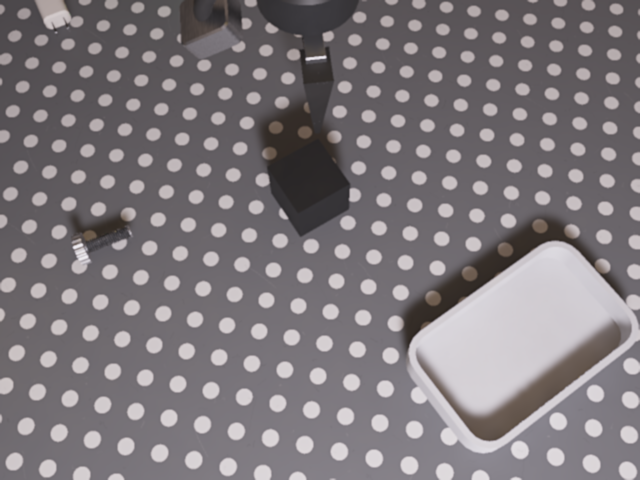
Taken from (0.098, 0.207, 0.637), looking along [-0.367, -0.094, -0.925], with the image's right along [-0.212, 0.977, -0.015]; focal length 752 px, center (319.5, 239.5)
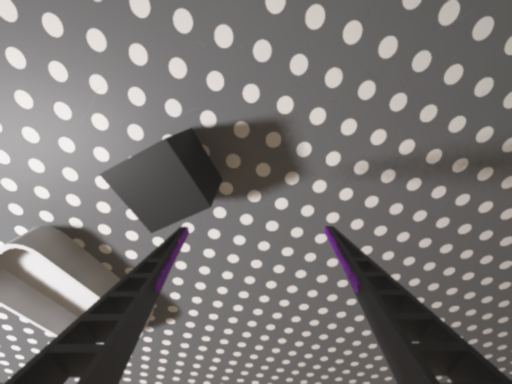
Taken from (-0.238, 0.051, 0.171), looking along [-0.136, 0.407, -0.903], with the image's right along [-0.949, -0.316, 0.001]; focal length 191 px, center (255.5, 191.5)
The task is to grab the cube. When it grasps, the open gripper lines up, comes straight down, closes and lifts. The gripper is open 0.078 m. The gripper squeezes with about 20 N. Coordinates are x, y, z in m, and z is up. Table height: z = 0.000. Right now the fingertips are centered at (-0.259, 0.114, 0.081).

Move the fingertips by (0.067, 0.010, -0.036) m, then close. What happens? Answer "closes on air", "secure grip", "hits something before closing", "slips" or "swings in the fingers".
secure grip

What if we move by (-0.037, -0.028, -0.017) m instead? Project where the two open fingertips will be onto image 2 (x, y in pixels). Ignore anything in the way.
(263, 194) and (389, 193)

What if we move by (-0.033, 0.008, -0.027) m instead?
(243, 227) and (348, 227)

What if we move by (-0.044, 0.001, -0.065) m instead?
(258, 199) and (343, 199)

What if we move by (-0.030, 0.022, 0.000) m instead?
(230, 268) and (351, 267)

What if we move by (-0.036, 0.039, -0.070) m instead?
(239, 226) and (316, 226)

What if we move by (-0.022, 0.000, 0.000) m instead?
(225, 239) and (358, 238)

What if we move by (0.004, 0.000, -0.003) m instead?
(182, 224) and (316, 224)

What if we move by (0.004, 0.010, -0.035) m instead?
(196, 211) and (299, 210)
